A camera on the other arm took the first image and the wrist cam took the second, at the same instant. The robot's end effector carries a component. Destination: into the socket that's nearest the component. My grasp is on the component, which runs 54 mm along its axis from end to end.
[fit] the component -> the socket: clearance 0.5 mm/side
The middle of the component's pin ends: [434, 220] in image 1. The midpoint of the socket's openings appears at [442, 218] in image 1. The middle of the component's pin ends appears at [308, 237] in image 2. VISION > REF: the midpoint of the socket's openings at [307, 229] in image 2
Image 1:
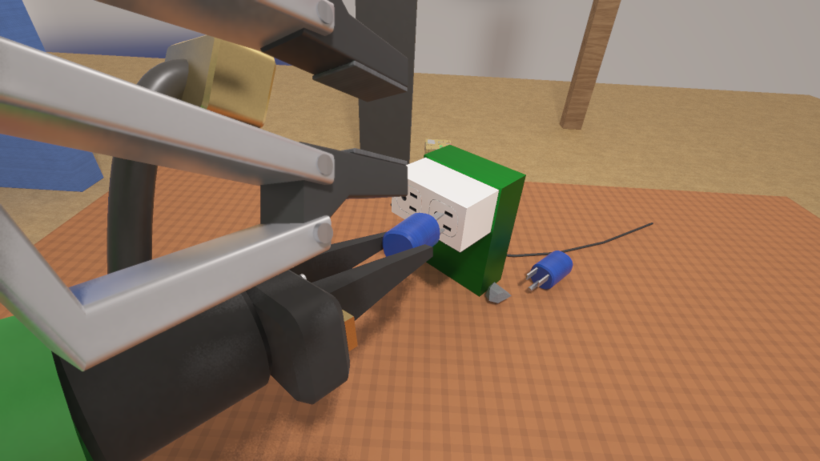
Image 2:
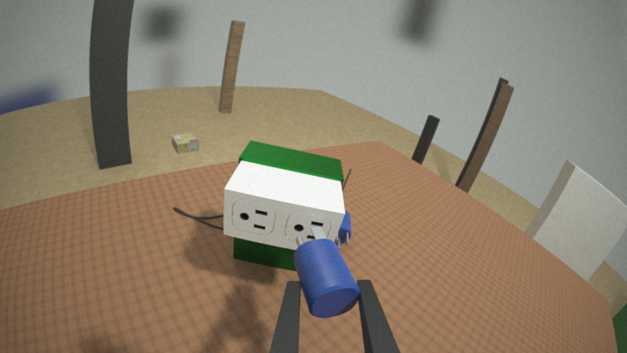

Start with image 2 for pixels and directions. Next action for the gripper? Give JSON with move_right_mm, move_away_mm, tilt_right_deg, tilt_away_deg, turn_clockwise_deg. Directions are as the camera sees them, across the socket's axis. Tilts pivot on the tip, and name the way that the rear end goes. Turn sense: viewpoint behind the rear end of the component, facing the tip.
{"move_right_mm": -0.6, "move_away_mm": 2.4, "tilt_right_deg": -16, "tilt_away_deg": 5, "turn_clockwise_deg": 13}
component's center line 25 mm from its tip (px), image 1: [419, 232]
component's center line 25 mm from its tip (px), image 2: [318, 263]
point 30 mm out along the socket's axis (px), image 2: [305, 263]
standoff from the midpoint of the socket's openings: 9.9 mm
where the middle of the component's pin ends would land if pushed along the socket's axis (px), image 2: [308, 226]
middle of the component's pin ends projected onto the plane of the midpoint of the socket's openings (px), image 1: [443, 215]

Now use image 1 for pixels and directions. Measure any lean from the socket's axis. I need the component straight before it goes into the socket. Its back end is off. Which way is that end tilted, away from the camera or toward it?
Toward the camera.
